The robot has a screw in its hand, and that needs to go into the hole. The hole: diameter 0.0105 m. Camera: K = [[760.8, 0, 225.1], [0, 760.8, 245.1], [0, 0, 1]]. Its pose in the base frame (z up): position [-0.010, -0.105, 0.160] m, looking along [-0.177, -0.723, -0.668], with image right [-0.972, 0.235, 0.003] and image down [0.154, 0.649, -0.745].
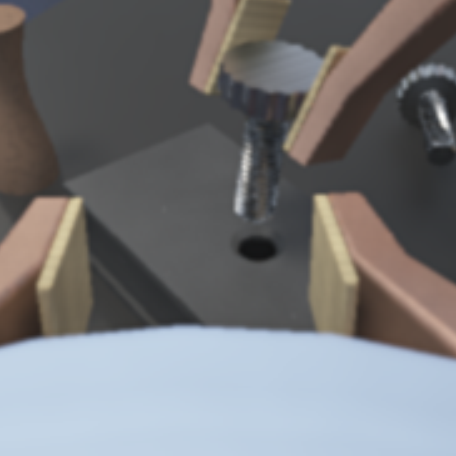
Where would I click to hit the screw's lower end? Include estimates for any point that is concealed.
[254, 210]
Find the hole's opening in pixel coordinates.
[257, 243]
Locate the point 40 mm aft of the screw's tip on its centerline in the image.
[275, 66]
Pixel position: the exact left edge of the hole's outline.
[237, 242]
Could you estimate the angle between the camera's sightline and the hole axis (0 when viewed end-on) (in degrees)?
48°
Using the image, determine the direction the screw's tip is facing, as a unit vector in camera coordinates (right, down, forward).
[-0.09, 0.75, 0.65]
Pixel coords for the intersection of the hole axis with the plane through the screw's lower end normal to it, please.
[259, 207]
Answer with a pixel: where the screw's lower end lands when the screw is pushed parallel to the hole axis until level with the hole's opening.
[252, 247]
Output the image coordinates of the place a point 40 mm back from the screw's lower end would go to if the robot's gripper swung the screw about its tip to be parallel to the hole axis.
[259, 66]
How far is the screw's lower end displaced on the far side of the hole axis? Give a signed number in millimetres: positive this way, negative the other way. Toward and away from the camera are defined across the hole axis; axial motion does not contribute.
-1.4
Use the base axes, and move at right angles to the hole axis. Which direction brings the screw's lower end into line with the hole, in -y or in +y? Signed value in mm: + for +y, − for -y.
-1.0
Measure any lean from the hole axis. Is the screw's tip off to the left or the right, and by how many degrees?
The left, 5°
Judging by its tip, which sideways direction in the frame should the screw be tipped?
Right
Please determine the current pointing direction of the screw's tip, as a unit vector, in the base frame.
[0.09, 0.00, -1.00]
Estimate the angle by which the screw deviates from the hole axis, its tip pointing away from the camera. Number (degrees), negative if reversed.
-1
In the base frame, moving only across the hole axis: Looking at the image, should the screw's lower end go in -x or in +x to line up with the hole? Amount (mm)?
-x, 1.5 mm
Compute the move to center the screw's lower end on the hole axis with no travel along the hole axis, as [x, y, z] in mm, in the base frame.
[-1.5, -1.0, 0.0]
